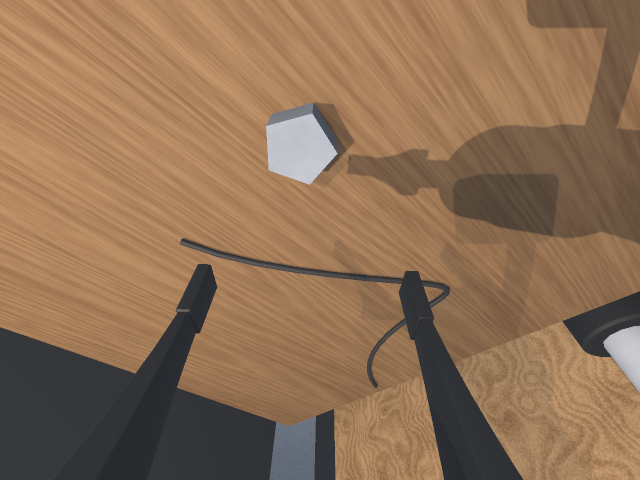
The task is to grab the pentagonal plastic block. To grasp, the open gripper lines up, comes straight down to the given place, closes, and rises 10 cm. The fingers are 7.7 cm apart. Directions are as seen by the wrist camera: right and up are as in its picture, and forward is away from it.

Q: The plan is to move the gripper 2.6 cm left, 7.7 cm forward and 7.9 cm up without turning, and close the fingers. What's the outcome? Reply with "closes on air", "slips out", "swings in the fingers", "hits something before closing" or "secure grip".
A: hits something before closing

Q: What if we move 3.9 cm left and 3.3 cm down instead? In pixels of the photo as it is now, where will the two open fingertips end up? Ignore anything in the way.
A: [120, 355] and [307, 361]

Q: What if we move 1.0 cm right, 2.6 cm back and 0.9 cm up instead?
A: [216, 258] and [455, 265]

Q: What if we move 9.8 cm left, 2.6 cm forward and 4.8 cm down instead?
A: [37, 366] and [191, 370]

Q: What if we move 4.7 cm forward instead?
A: [244, 265] and [378, 270]
